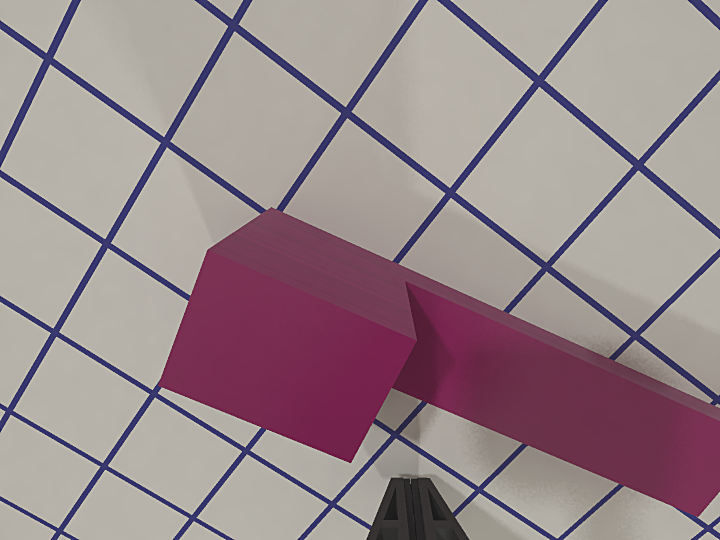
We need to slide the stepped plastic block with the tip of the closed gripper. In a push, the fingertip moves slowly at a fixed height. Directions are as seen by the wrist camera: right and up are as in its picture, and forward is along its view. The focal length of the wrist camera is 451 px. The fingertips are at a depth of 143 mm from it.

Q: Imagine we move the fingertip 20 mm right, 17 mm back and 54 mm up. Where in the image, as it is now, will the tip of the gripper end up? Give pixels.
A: [486, 337]

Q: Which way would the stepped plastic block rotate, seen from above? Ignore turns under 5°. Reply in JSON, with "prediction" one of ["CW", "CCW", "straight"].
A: {"prediction": "CCW"}

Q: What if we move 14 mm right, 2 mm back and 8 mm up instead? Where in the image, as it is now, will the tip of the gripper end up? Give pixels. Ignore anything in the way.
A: [454, 478]

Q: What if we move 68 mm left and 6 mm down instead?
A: [195, 519]
